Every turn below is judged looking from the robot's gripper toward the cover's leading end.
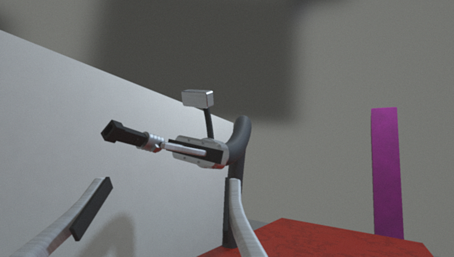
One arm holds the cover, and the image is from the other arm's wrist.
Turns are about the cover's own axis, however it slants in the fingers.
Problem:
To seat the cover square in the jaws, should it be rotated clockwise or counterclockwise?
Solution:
Clockwise
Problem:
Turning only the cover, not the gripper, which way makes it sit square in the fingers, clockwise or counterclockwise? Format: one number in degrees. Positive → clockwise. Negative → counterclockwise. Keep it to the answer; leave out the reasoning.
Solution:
30.6
